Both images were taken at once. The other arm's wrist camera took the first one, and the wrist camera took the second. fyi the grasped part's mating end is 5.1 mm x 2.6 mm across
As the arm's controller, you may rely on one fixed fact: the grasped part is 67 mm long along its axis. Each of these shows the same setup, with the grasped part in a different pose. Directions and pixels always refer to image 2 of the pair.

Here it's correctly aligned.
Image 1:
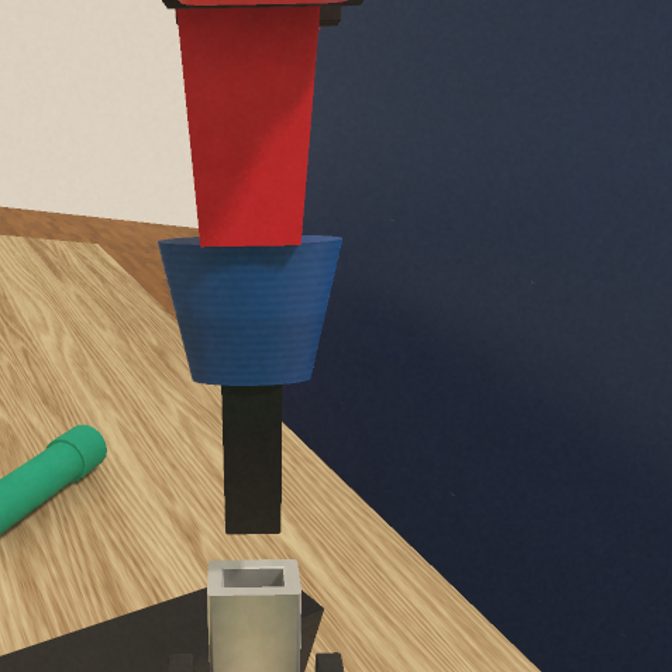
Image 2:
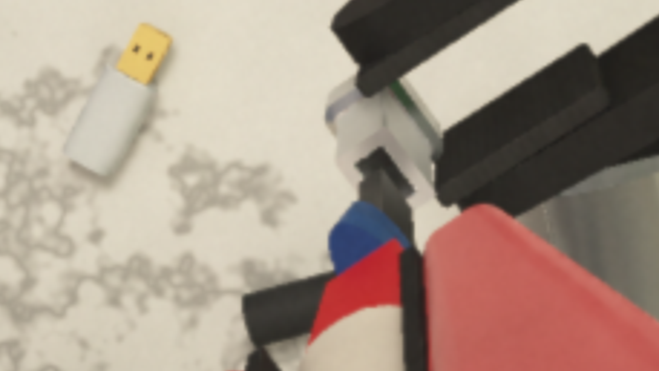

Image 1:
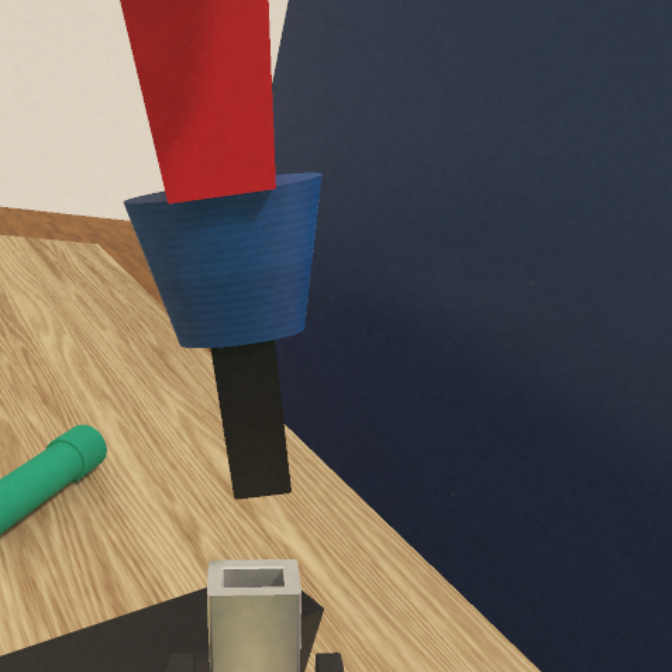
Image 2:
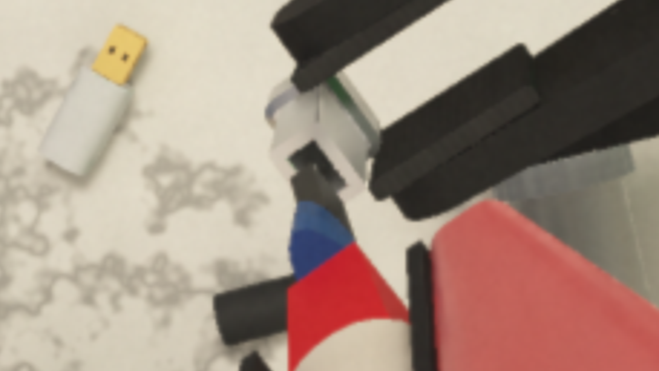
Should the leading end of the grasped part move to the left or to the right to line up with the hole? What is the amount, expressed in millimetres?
Left, 0.1 mm
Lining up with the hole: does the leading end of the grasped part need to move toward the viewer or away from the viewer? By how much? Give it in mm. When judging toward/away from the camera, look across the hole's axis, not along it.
Away, 1.3 mm
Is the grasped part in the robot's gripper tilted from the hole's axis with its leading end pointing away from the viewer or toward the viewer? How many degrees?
Toward, 1.4 degrees
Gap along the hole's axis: 9.7 mm

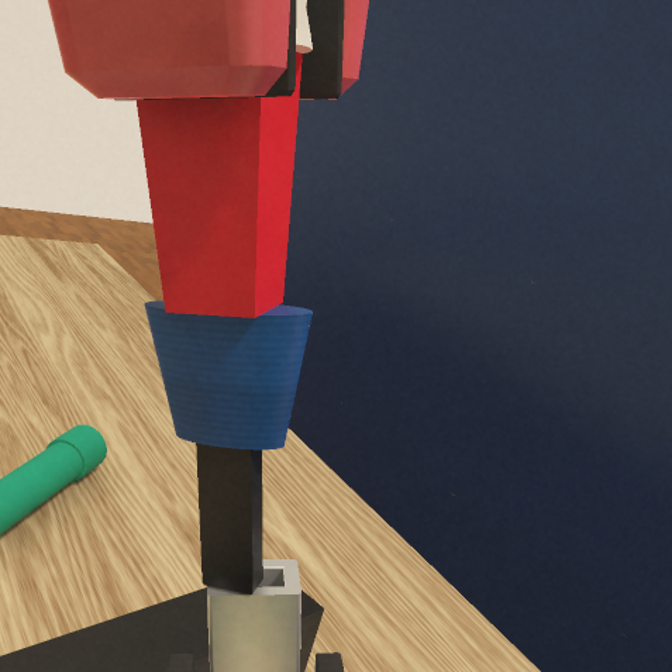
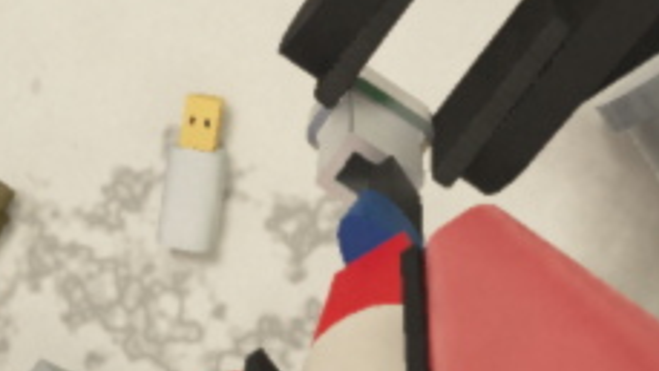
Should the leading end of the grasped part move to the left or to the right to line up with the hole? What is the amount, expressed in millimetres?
Left, 2.4 mm
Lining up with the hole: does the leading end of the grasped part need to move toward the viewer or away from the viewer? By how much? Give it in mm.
0.0 mm
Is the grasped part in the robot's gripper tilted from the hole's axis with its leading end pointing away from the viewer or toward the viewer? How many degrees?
Toward, 1.5 degrees
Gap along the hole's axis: 0.2 mm

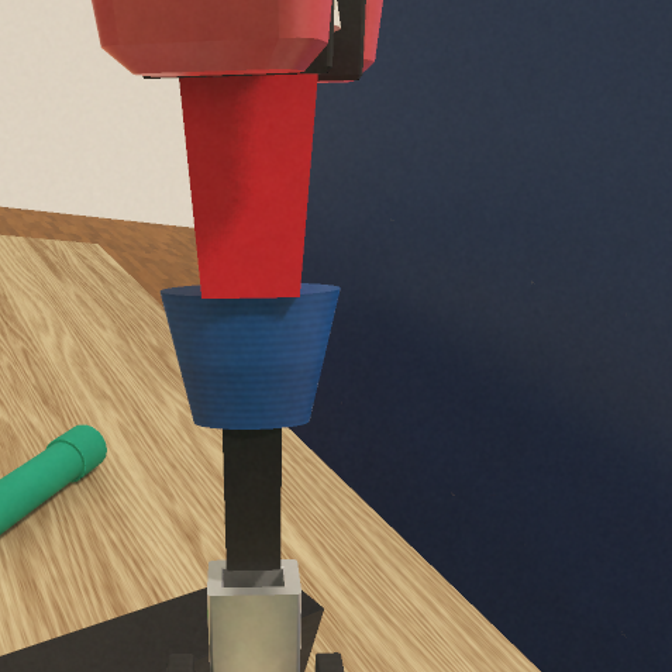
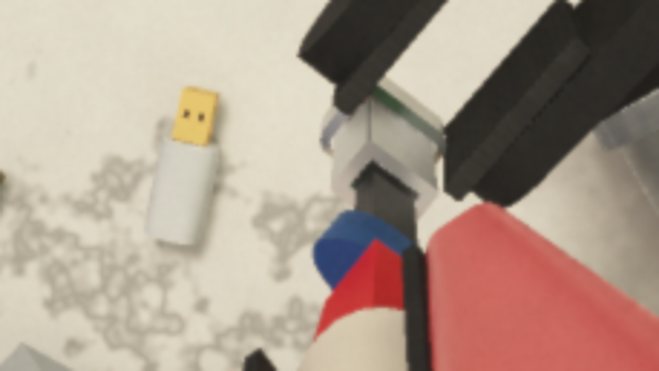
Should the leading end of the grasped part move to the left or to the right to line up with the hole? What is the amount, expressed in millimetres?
0.0 mm
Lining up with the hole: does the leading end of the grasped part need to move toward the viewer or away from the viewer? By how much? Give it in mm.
0.0 mm
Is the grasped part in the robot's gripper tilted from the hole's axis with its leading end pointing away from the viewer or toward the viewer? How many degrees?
0.0 degrees
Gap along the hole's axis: 1.5 mm

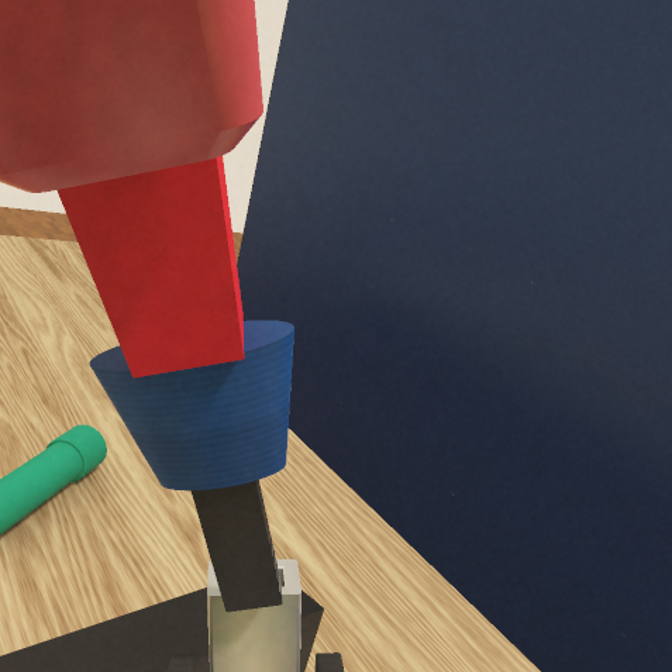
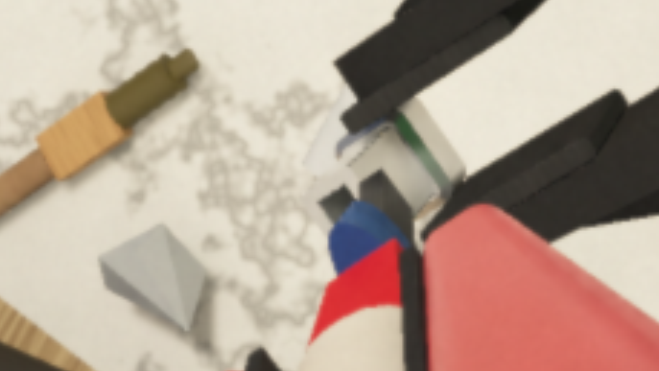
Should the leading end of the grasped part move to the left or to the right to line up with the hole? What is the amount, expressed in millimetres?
Left, 3.9 mm
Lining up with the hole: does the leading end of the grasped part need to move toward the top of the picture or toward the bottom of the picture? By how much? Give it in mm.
Down, 2.9 mm
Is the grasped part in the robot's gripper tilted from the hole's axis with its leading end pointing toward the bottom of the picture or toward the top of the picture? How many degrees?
Up, 0.2 degrees
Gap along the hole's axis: 0.8 mm
